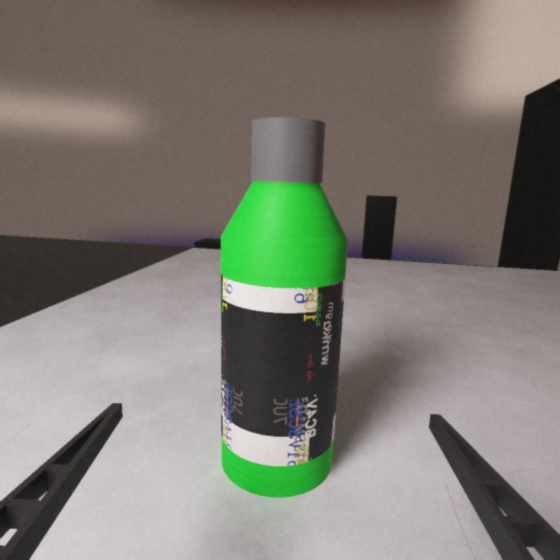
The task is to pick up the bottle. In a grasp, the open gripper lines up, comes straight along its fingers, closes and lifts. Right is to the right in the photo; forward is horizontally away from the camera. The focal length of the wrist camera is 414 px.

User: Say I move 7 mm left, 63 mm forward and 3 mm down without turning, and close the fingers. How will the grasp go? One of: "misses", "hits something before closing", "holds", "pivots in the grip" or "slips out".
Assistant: holds

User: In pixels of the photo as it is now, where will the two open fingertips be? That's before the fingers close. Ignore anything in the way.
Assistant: (160, 336) and (359, 343)
